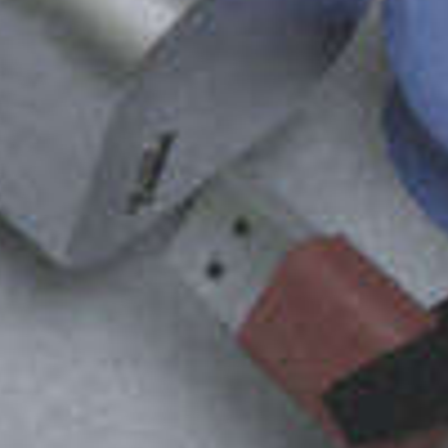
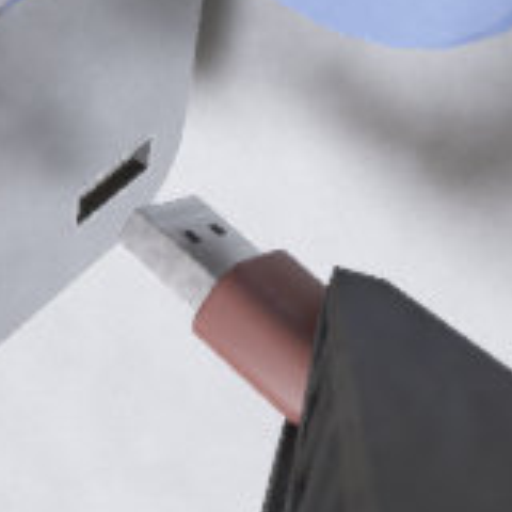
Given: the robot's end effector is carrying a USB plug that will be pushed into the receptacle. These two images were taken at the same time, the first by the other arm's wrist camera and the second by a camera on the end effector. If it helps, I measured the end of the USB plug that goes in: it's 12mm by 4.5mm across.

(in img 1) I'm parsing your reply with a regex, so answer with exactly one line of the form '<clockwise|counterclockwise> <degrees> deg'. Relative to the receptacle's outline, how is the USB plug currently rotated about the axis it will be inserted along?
clockwise 28 deg
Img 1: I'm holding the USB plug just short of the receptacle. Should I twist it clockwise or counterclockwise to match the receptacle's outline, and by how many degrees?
Counterclockwise, 28 degrees.
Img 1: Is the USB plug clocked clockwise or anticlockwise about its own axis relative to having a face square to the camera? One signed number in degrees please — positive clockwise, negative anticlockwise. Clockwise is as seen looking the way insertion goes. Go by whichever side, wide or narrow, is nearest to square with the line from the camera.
-28
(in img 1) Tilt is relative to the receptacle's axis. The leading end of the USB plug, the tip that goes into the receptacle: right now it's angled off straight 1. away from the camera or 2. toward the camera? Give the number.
1
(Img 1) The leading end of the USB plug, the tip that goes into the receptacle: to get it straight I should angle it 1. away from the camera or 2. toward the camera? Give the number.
2
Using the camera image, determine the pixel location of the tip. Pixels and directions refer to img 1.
(201, 210)
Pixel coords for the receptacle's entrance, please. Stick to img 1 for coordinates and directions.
(149, 173)
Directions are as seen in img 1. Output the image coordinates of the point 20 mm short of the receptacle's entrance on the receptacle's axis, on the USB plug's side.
(304, 304)
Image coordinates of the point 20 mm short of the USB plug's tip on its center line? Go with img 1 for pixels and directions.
(347, 343)
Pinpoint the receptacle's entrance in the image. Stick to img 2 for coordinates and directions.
(114, 181)
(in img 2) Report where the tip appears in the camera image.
(156, 215)
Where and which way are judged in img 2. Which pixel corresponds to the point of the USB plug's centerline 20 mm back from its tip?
(292, 337)
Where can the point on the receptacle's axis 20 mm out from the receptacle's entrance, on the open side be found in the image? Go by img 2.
(263, 273)
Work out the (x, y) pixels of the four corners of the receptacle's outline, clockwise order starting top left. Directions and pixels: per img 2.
(78, 195), (151, 136), (147, 167), (76, 227)
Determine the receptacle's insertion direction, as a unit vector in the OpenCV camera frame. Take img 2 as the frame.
[-0.82, -0.47, 0.34]
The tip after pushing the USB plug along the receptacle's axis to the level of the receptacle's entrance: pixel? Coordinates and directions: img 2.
(108, 185)
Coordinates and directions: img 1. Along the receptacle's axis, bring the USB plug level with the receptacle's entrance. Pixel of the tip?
(151, 167)
